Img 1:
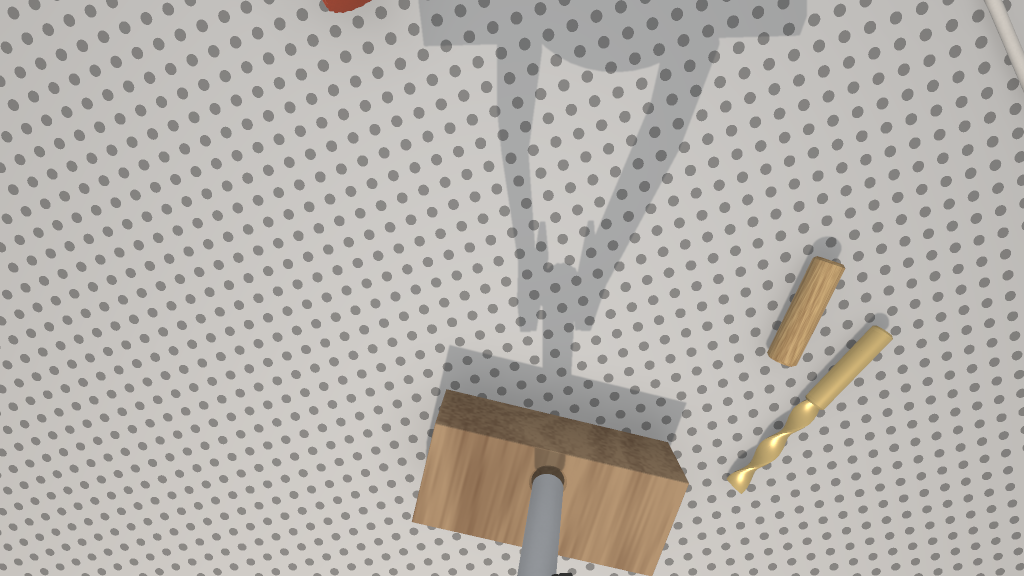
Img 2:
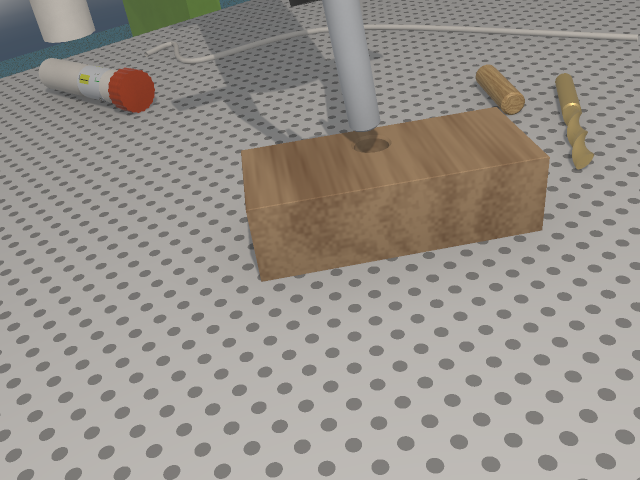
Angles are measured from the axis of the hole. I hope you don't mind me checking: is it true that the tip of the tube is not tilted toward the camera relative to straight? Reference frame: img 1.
No

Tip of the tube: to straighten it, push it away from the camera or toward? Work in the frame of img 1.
Away

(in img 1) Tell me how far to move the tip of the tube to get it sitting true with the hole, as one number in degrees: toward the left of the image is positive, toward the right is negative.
8°

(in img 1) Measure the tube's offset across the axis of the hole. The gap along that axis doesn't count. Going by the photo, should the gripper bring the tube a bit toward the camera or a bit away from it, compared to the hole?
A bit away from the camera, 4.0 mm.

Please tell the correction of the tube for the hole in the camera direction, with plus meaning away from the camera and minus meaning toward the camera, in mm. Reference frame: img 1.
+4.0 mm
